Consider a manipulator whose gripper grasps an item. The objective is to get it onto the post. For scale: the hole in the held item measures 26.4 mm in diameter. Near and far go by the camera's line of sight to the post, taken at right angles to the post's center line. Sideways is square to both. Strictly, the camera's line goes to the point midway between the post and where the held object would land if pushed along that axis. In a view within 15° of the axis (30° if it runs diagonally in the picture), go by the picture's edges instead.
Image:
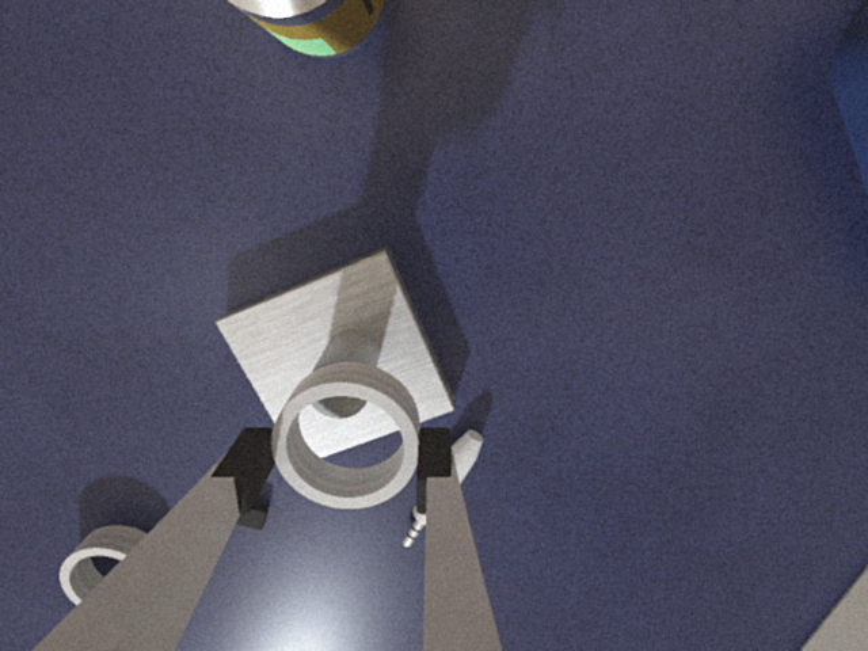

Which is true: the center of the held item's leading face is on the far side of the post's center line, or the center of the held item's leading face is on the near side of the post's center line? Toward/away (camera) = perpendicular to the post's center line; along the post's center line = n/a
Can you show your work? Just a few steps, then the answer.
Leading end at (353, 423), post at (337, 391)
Gap along the axis ≈ 5.8 mm
Pushed straight on, it lands at (356, 411)
Its miss has a component of 13.1 px to the far side
Scale that way ≈ 3.49 px/mm
Offset = 13.1 / 3.49 = 3.8 mm
Answer: Far side
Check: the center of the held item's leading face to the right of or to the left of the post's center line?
Right
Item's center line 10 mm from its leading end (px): (346, 446)
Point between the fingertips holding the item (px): (347, 443)
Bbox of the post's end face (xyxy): [306, 362, 368, 418]
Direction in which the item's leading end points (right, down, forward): [0.00, -0.33, 0.94]
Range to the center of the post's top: 12.6 cm
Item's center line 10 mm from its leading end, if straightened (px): (346, 446)
